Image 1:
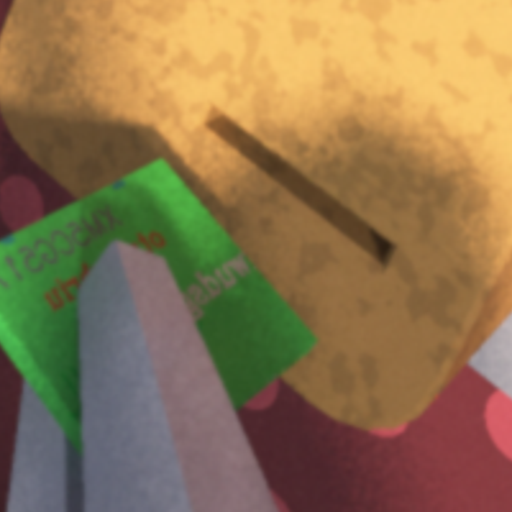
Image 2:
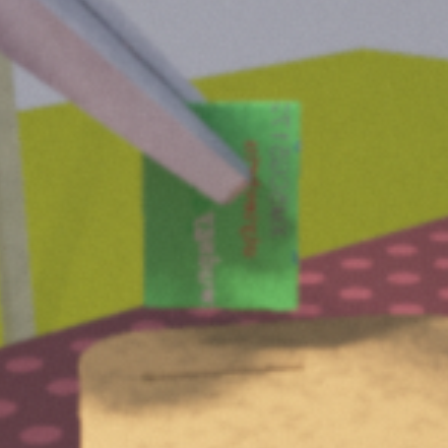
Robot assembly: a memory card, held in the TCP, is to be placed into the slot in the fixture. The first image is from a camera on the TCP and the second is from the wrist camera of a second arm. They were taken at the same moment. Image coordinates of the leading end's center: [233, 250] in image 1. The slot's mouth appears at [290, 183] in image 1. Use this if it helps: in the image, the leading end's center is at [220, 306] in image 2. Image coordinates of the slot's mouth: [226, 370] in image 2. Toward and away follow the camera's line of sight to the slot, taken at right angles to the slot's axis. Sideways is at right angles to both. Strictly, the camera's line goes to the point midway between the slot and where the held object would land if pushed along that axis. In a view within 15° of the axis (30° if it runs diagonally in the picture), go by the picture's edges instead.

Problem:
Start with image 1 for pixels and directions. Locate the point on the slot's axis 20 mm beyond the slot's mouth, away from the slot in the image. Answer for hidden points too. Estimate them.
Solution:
[197, 242]
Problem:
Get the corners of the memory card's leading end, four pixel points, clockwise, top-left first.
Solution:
[162, 157], [319, 339], [309, 352], [154, 170]
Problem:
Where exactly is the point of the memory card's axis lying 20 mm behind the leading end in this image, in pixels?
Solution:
[117, 325]
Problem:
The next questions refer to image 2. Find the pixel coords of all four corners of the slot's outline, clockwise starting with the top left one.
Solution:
[146, 372], [303, 361], [306, 367], [147, 379]
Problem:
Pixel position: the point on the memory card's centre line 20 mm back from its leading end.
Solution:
[220, 181]
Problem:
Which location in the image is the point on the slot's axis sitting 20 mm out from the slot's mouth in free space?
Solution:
[221, 246]
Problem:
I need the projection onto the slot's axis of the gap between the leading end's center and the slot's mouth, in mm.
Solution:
8.4 mm
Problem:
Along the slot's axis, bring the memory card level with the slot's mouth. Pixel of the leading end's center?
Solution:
[222, 356]
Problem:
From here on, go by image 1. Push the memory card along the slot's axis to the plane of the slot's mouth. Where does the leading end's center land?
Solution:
[270, 226]
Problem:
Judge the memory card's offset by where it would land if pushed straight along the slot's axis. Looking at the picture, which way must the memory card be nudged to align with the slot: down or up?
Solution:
Up
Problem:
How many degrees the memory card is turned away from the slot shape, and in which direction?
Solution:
11° clockwise
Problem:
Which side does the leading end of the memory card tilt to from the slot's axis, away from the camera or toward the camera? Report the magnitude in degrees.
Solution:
Toward, 4°
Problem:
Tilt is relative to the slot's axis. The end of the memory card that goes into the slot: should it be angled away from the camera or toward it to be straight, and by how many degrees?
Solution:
Away from the camera, 4°
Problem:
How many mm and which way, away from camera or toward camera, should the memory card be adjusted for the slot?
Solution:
5.3 mm toward the camera.
